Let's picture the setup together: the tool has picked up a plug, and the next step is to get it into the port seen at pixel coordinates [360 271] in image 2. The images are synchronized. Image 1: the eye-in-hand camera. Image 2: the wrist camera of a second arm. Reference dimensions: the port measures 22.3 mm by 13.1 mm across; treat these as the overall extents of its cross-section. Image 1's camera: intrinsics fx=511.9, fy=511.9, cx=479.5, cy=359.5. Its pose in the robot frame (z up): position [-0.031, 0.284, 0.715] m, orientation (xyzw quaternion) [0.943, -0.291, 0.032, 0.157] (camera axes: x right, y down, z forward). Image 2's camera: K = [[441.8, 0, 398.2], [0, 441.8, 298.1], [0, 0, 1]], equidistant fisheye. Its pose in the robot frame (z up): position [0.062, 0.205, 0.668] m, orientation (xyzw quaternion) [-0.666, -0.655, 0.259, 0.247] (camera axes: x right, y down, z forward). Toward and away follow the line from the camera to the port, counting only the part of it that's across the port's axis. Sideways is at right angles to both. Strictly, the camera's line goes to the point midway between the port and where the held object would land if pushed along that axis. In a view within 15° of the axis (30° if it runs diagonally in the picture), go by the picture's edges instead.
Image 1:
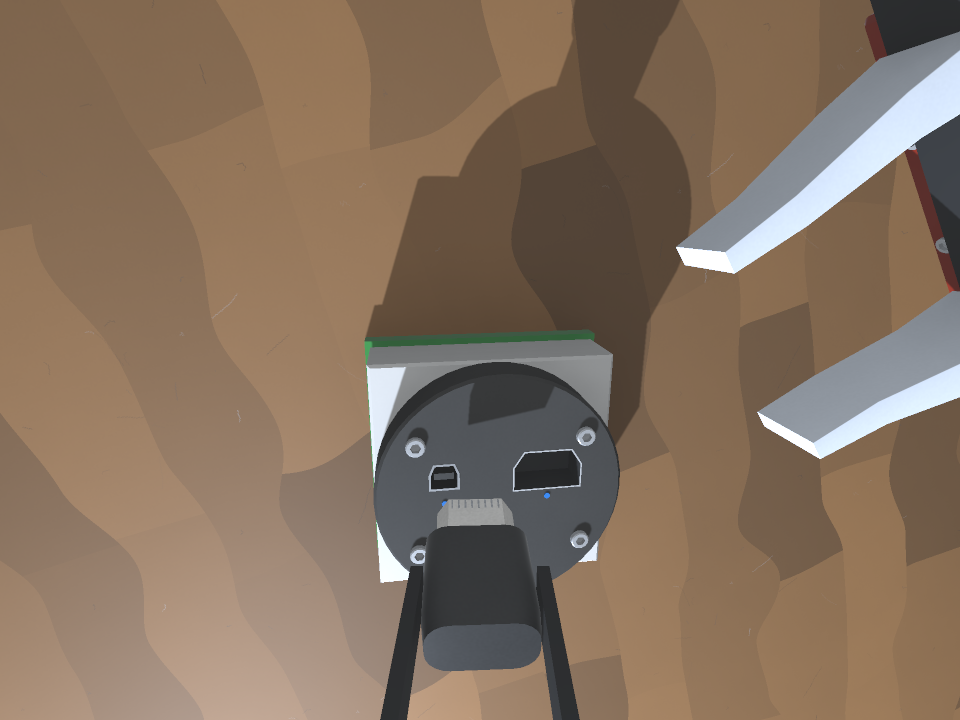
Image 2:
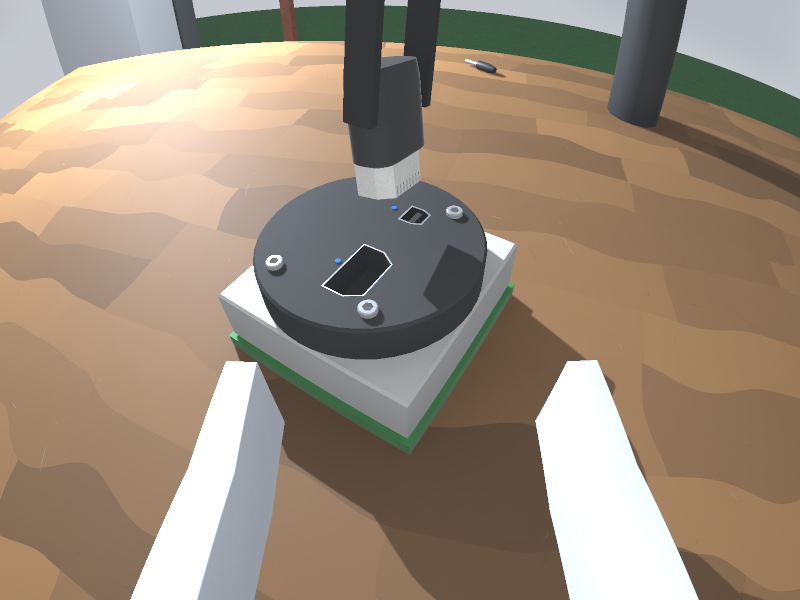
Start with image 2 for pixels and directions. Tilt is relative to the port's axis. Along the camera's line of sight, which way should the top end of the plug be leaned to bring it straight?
Toward the camera
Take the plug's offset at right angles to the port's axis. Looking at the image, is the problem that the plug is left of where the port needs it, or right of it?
It's right of it.
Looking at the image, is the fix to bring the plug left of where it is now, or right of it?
The fix is to bring it left.
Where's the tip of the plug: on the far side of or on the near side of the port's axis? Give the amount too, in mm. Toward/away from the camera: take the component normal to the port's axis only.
Far side, 23.7 mm
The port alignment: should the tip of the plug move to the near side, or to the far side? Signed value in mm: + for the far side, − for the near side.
-23.7
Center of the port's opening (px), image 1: x=547, y=469
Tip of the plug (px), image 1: x=474, y=515
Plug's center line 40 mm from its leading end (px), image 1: x=482, y=639
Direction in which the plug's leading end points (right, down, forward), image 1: [-0.05, -0.41, 0.91]
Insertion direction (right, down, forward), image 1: [-0.15, -0.28, 0.95]
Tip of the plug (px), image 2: x=393, y=186
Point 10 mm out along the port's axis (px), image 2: x=358, y=248
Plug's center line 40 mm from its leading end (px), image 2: x=381, y=69
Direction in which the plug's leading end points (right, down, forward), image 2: [0.08, 0.77, 0.63]
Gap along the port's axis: 15.9 mm
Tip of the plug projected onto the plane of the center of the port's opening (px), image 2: x=394, y=223
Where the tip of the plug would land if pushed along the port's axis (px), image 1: x=467, y=487
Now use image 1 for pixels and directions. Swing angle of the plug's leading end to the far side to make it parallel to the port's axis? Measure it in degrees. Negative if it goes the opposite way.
+5
